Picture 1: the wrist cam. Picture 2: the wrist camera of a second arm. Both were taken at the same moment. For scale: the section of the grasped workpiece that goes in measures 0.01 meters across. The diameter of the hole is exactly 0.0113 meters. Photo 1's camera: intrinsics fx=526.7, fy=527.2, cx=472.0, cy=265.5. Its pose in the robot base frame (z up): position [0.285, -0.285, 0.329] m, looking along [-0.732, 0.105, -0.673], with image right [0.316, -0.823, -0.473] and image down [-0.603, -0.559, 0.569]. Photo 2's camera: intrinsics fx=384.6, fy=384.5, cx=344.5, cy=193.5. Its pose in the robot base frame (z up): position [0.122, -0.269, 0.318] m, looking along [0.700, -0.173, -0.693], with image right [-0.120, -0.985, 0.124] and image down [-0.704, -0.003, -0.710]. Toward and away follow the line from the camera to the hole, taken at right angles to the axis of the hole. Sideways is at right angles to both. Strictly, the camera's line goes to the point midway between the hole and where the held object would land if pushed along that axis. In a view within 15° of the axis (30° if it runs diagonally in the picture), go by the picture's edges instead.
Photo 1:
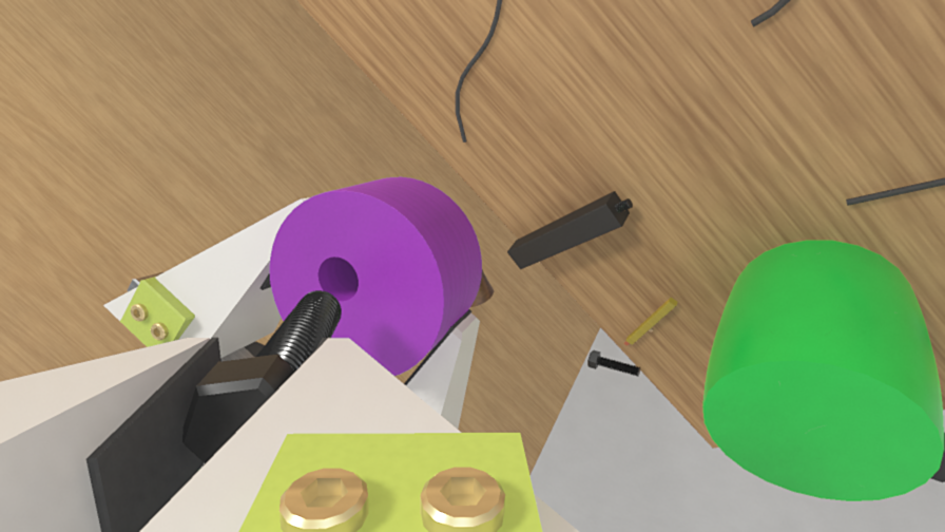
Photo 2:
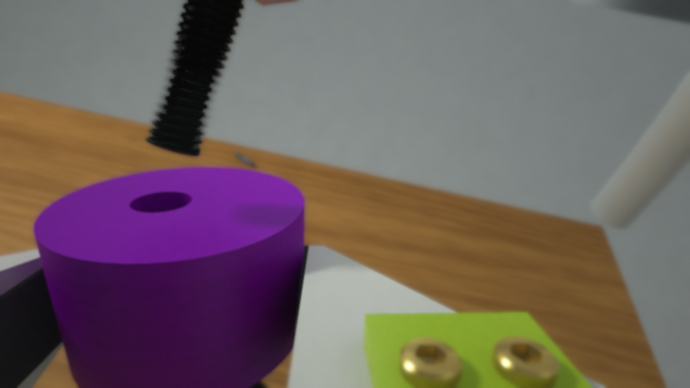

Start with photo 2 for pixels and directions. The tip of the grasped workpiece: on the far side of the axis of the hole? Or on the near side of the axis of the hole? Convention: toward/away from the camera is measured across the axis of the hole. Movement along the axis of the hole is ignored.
near side
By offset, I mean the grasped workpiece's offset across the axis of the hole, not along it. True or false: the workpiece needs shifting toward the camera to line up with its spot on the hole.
False
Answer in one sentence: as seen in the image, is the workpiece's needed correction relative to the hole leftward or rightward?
Its needed correction is leftward.
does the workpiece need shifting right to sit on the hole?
no
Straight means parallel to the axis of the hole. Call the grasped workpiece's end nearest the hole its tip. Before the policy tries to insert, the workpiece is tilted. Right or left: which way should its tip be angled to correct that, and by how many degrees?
Right, 21 degrees
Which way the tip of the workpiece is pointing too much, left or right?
It points too much to the left.
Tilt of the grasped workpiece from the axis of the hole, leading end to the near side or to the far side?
near side
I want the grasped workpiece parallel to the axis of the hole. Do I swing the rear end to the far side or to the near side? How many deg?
near side, 5°
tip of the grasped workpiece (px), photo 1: (320, 310)
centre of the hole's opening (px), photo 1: (338, 279)
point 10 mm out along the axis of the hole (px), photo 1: (313, 291)
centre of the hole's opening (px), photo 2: (161, 201)
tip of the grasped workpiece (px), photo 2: (173, 148)
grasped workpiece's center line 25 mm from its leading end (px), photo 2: (211, 14)
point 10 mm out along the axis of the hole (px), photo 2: (155, 152)
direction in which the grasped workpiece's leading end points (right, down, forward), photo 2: [-0.32, 0.94, 0.11]
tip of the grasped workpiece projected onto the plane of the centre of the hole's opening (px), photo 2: (179, 204)
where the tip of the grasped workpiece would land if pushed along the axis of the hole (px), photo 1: (347, 294)
